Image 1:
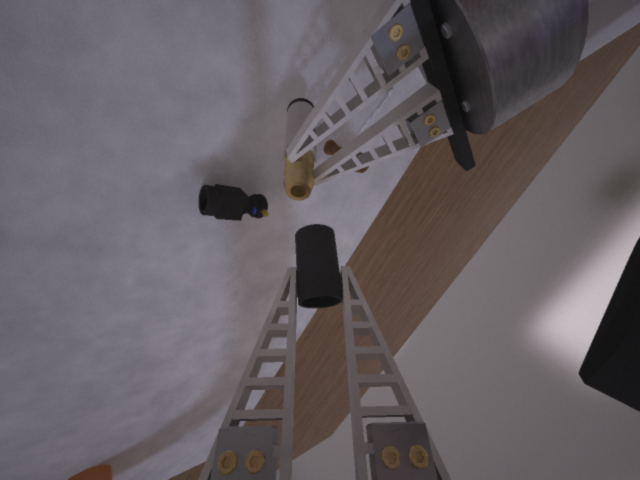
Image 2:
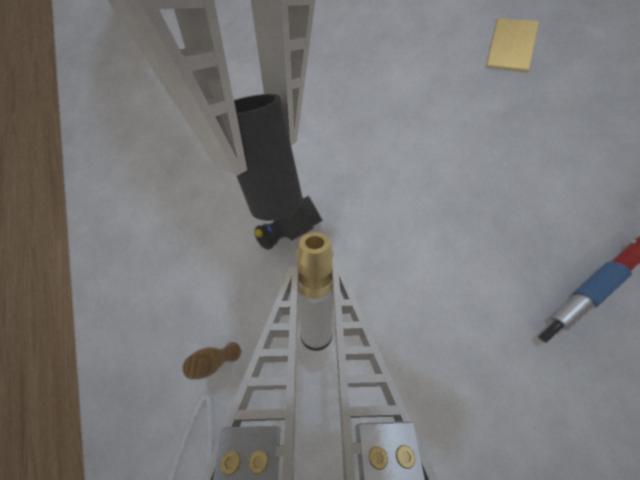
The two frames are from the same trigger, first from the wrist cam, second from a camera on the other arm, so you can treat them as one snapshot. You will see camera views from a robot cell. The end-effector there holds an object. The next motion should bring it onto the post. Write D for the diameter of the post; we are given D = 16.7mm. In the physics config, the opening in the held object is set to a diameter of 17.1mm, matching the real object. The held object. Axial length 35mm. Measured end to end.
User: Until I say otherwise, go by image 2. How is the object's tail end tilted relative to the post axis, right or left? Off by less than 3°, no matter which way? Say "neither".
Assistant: left
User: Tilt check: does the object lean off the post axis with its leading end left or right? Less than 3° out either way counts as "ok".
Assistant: right
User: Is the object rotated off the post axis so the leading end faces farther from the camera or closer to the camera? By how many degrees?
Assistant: 2° closer
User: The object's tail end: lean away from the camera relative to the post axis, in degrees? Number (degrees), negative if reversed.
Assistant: 2
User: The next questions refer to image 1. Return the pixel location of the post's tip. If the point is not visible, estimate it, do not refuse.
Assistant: (298, 191)
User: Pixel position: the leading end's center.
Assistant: (314, 234)
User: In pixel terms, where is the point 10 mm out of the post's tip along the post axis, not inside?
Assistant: (297, 205)
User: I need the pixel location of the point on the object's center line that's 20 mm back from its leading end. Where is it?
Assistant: (318, 271)
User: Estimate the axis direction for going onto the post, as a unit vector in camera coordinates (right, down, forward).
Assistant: [-0.02, -0.80, 0.60]
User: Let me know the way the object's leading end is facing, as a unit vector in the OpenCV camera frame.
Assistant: [-0.09, -0.87, 0.49]
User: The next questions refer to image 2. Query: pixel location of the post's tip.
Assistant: (314, 242)
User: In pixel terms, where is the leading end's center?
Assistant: (276, 204)
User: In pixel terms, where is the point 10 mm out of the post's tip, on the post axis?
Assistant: (314, 224)
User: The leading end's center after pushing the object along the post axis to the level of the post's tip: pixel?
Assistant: (282, 243)
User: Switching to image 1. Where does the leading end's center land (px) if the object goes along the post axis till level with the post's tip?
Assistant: (314, 206)
